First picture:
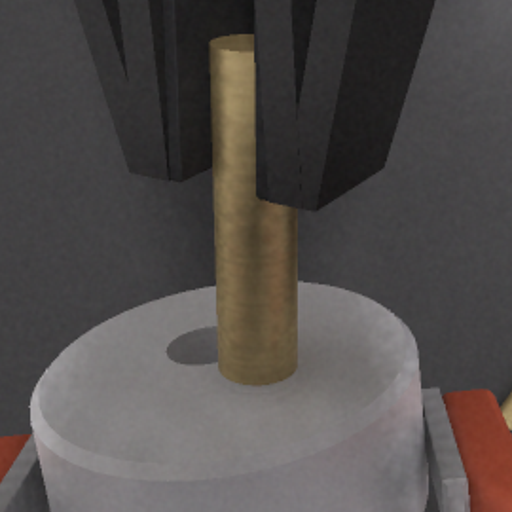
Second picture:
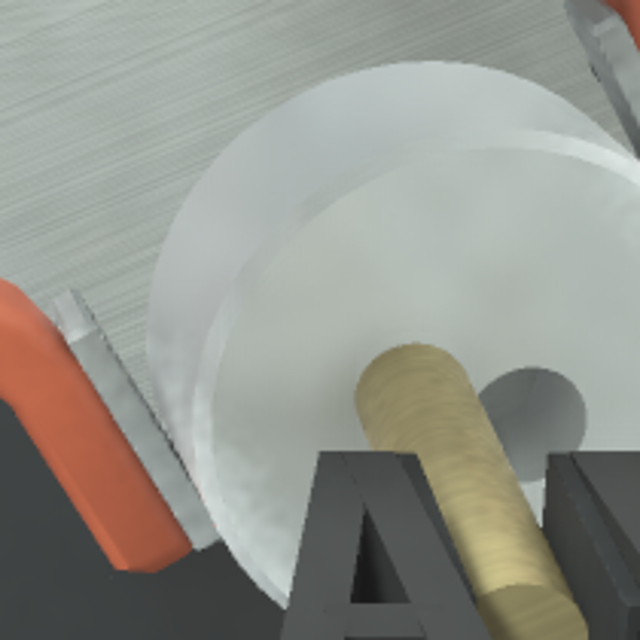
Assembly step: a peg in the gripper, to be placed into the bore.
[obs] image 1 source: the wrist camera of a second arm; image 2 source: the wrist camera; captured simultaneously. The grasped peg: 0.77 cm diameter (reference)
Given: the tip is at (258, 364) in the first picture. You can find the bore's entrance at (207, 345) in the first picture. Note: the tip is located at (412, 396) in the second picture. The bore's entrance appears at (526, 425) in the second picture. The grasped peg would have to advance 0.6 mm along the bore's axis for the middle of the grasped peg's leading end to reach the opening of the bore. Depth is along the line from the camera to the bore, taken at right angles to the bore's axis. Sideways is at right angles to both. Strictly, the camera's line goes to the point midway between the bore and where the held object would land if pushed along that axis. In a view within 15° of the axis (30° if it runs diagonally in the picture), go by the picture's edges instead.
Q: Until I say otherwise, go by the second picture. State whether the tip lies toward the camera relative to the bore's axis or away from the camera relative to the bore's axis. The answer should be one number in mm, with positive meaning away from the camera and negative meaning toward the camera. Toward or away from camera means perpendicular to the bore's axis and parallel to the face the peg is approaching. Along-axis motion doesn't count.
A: -7.1

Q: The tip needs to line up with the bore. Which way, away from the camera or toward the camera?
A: away

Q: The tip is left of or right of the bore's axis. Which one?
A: left

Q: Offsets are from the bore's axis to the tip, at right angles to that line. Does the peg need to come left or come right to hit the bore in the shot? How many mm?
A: Right, 4.8 mm

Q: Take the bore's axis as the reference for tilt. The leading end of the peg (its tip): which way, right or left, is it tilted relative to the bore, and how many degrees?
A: Right, 6.2°
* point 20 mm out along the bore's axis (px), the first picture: (178, 160)
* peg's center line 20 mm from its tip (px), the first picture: (255, 169)
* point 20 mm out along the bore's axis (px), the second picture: (637, 563)
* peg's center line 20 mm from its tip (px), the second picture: (475, 543)
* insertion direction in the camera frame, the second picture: [-0.11, -0.26, 0.96]
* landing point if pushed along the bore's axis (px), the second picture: (410, 392)
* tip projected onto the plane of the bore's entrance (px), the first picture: (258, 370)

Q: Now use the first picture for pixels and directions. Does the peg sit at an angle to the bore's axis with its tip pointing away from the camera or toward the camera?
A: away

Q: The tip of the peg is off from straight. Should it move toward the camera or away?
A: toward
